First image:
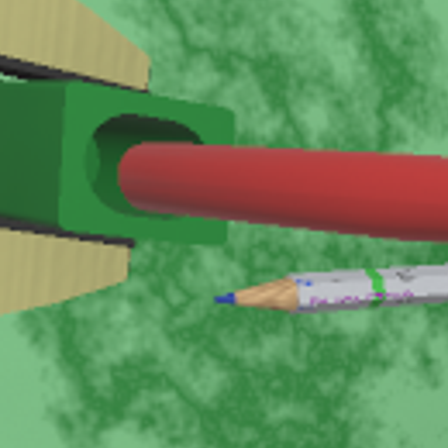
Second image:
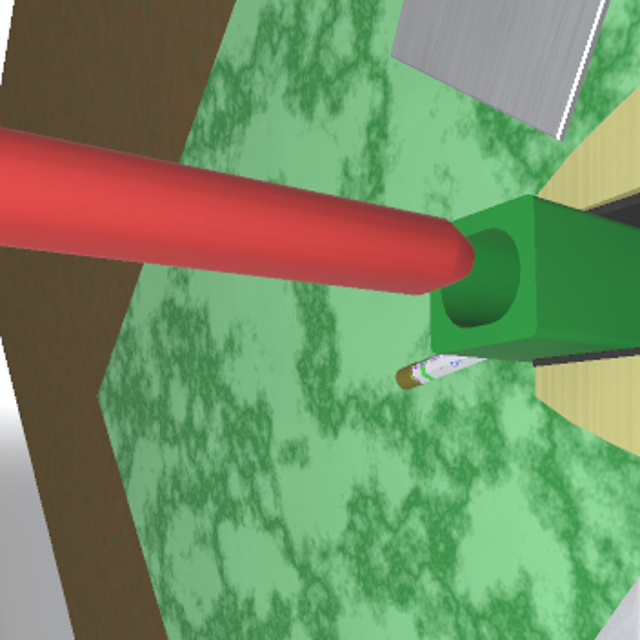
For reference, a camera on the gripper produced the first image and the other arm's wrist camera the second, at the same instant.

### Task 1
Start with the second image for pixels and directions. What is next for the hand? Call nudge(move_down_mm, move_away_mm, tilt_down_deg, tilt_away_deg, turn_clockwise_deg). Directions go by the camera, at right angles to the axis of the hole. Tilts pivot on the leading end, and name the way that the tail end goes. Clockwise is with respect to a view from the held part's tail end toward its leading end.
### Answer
nudge(1.6, 1.6, -2, -2, 8)
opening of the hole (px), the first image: (150, 167)
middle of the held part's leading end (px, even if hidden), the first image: (150, 176)
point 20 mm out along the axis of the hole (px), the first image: (226, 176)
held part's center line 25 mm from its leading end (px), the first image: (261, 185)
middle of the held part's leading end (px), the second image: (457, 261)
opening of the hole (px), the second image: (478, 279)
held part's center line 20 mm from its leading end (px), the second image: (295, 235)
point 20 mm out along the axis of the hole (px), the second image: (333, 252)
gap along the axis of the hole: 4.9 mm
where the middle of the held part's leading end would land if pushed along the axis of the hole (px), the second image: (488, 268)
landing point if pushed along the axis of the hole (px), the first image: (133, 174)
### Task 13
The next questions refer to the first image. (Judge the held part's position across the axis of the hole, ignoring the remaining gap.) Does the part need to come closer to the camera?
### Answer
No.
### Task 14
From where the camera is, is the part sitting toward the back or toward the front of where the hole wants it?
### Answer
front
